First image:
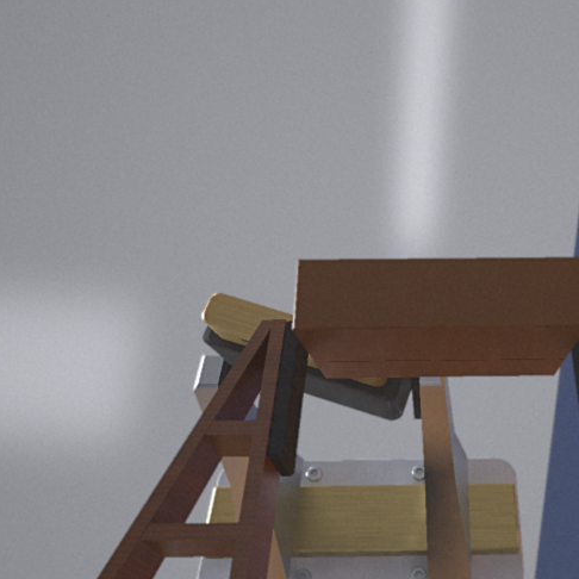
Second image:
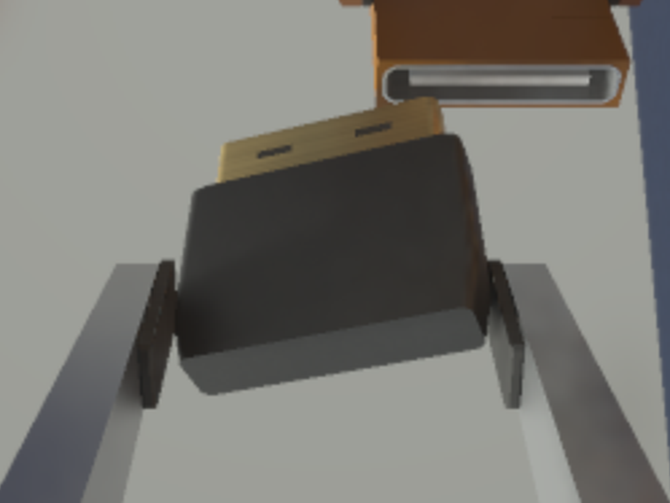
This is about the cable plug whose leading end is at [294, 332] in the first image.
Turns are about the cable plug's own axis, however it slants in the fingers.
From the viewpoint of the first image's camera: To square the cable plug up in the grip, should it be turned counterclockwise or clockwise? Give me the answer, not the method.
counterclockwise

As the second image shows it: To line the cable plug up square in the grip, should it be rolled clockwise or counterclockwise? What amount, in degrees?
clockwise, 18.3°
